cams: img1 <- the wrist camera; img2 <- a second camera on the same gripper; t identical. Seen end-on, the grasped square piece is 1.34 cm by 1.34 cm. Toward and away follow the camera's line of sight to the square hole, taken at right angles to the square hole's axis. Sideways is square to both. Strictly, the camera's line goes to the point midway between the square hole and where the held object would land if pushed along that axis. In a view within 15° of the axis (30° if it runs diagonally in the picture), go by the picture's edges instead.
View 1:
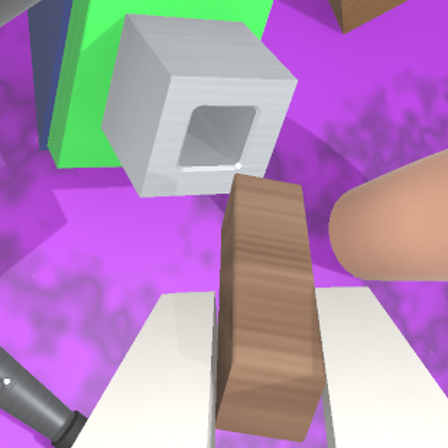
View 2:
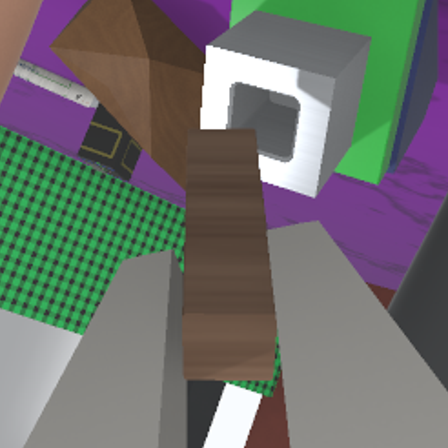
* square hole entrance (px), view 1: (218, 139)
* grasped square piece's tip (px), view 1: (261, 207)
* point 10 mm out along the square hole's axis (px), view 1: (238, 166)
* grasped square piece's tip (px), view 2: (220, 156)
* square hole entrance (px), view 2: (261, 122)
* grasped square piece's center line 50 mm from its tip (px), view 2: (228, 343)
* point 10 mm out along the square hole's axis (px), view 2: (243, 140)
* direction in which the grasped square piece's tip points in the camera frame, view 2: [0.02, -0.51, 0.86]
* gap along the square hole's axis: 21.5 mm
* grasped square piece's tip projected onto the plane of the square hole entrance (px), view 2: (262, 114)
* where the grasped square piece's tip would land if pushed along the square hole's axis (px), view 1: (216, 146)
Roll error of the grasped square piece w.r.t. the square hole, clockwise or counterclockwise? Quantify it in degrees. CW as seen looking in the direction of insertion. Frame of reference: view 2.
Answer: counterclockwise, 3.4°
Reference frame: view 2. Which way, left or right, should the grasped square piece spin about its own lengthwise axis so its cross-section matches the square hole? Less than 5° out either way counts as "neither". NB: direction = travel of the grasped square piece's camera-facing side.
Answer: neither
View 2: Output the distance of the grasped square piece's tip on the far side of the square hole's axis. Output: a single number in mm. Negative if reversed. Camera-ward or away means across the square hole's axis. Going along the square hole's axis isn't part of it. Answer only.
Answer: -1.5
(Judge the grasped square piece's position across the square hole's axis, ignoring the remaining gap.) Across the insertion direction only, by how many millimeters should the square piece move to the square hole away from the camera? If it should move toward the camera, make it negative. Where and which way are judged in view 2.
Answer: +1.5 mm
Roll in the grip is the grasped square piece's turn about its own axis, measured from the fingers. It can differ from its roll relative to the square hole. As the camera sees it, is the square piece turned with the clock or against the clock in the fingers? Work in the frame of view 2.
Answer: with
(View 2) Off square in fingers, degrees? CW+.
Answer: +15.0°
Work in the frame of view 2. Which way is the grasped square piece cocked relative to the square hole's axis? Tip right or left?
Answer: left
